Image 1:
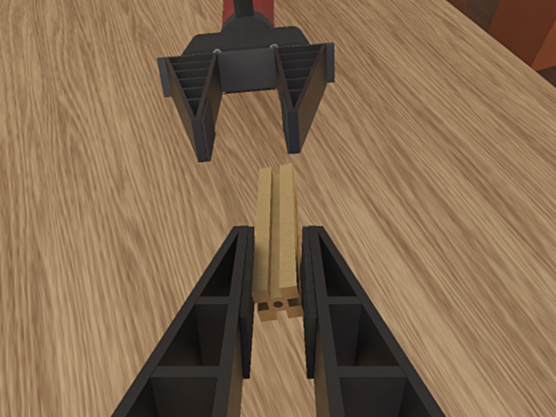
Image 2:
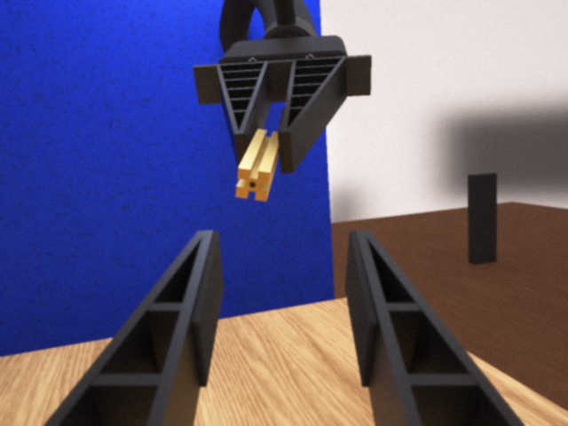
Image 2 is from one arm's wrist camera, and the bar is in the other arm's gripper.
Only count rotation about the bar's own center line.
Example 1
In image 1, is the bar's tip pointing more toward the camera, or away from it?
Away
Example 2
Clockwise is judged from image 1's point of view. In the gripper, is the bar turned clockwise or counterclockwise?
Counterclockwise
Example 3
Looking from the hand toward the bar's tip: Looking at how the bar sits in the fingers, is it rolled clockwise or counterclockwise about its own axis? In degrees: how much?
12 degrees counterclockwise
